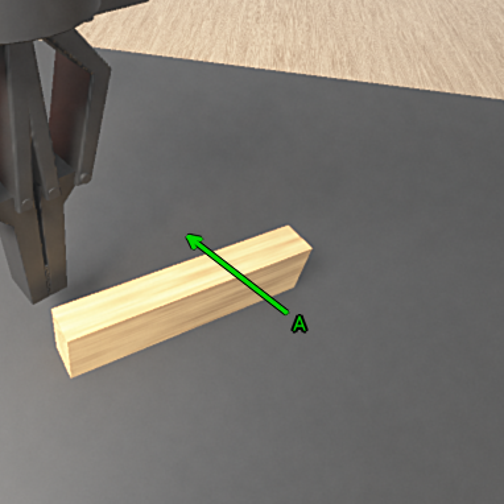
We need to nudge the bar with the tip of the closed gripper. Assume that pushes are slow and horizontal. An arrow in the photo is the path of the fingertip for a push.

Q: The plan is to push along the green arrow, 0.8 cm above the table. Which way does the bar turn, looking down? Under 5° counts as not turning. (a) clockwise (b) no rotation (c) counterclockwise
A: c
